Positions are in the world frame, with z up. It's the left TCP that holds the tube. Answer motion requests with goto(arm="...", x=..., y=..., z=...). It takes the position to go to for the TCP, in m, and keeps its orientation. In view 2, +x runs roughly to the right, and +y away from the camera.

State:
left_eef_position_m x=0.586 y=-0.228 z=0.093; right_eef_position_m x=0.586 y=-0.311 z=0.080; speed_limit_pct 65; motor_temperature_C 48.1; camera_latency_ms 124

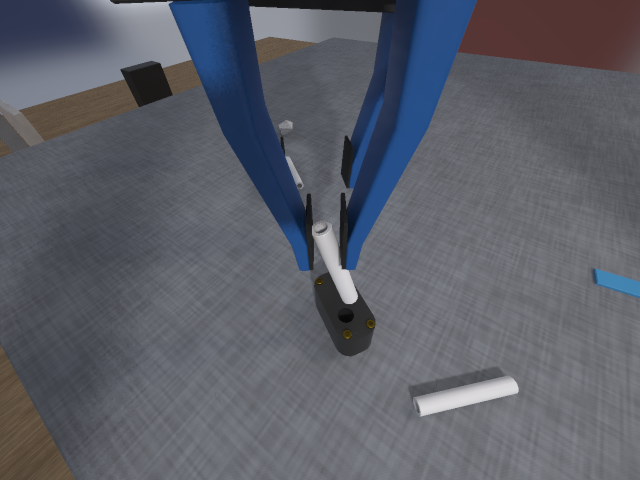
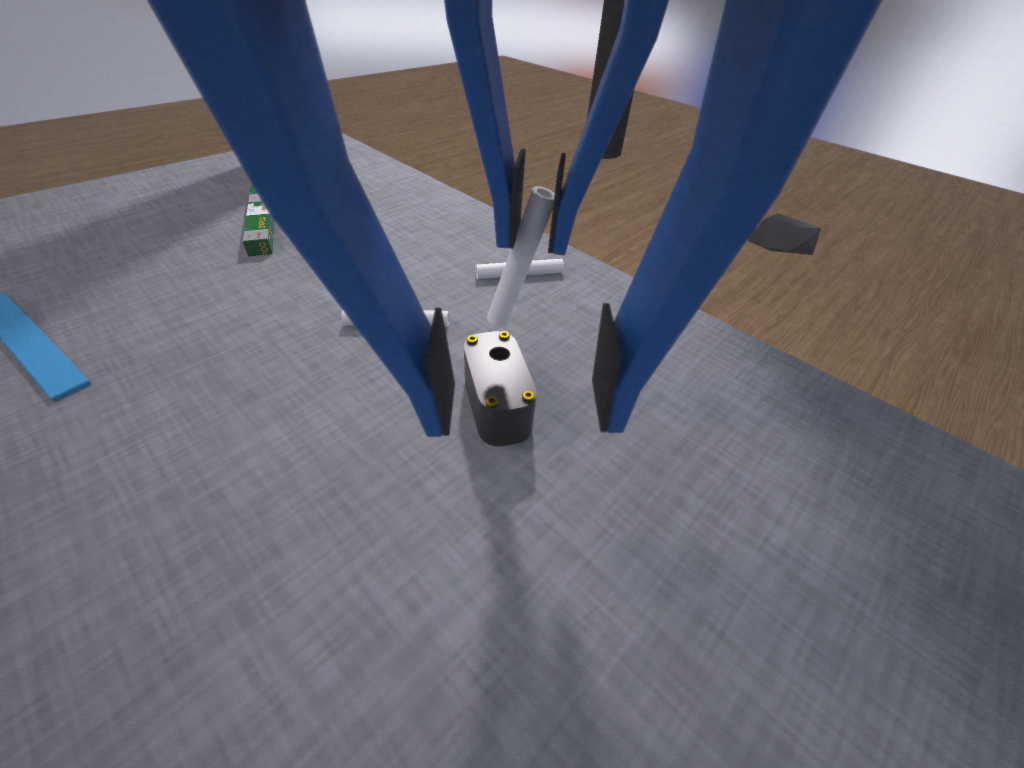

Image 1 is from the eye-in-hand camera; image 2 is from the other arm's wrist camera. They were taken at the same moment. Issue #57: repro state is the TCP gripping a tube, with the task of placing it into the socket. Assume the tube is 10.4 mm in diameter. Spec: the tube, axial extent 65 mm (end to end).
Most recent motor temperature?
48.1 C
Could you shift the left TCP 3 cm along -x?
goto(arm="left", x=0.556, y=-0.228, z=0.093)
